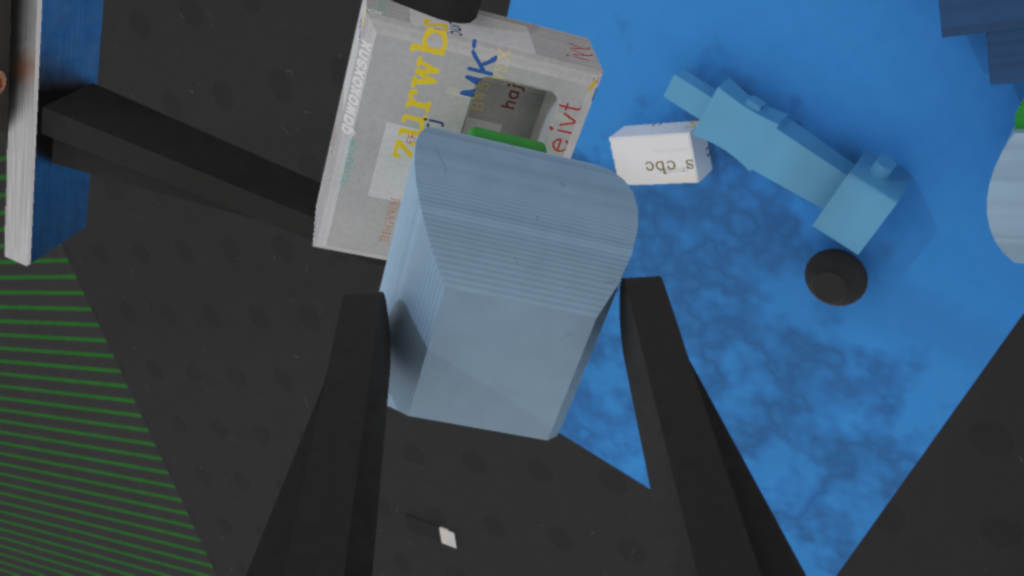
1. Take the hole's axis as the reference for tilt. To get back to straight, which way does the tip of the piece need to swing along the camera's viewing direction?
Toward the camera
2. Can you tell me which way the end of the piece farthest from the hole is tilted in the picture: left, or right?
Left
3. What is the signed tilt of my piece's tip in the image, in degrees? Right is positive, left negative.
4°
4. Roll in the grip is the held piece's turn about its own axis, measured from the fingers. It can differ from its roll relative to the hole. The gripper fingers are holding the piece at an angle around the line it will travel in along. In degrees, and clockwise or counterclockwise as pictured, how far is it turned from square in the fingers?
18 degrees, clockwise
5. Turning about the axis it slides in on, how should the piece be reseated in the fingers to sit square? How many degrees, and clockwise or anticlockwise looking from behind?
18 degrees anticlockwise
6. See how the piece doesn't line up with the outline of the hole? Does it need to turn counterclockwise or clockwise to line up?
clockwise
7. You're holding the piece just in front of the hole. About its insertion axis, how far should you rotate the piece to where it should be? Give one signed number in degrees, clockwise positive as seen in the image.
+2°
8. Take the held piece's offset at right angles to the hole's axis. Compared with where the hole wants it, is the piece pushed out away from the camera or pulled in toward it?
Pushed out
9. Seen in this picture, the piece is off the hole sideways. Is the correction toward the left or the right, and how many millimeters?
Toward the right, 2.6 mm
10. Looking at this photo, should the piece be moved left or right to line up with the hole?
It should be moved right.
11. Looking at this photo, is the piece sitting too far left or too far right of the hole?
It's sitting too far left.
